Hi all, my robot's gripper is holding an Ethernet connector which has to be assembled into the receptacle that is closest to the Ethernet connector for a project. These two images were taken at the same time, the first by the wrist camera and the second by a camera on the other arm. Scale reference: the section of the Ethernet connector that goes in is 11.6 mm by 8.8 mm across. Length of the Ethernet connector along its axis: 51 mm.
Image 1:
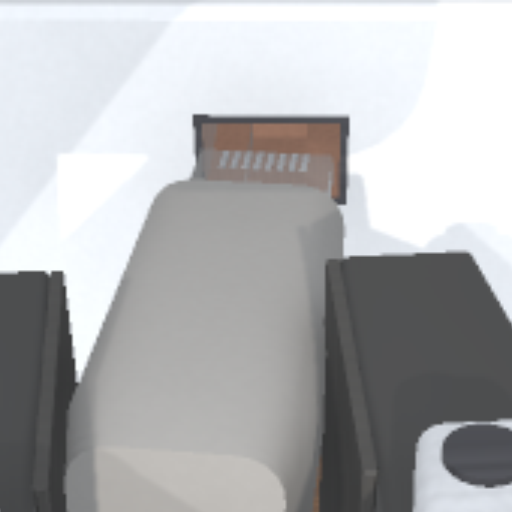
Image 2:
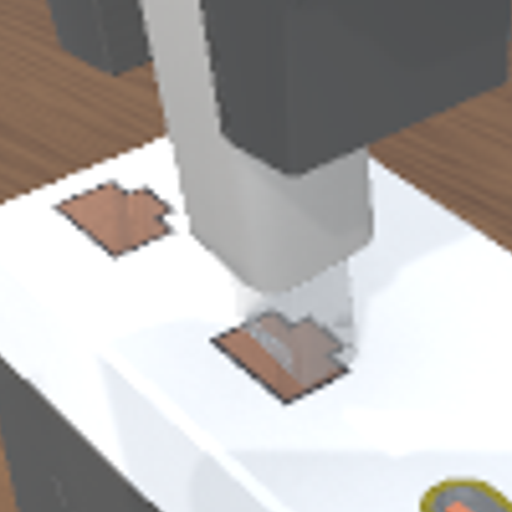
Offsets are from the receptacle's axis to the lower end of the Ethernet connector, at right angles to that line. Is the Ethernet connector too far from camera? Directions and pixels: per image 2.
Yes
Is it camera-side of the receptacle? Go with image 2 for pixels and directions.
No.
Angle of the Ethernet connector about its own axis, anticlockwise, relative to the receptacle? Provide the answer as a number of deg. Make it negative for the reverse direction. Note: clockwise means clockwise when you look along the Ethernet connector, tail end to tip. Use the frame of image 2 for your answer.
-1
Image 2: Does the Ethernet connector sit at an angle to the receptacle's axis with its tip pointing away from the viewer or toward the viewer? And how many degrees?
Away, 6°
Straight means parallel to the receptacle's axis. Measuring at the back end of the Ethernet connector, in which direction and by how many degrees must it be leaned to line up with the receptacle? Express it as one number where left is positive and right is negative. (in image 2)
-4°
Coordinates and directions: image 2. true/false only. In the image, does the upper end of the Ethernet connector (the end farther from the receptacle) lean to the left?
true
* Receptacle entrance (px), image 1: [271, 160]
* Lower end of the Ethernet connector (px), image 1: [266, 187]
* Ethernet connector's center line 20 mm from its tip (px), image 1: [239, 292]
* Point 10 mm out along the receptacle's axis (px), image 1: [264, 221]
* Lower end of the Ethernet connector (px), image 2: [298, 343]
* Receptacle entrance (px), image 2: [279, 355]
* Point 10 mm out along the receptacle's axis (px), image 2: [274, 276]
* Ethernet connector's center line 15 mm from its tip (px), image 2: [281, 232]
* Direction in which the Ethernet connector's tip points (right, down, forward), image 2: [0.06, 0.63, 0.77]
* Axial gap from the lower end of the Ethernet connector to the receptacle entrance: 0.8 mm
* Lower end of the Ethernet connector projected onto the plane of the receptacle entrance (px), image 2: [298, 349]
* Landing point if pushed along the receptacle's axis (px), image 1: [267, 182]
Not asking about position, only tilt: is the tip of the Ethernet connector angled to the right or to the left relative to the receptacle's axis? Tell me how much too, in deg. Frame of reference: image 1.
Right, 3°
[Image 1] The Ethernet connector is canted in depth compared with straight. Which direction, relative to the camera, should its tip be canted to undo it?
Toward the camera
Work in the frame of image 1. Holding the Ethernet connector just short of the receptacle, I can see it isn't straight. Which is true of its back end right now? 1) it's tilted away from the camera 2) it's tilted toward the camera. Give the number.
2
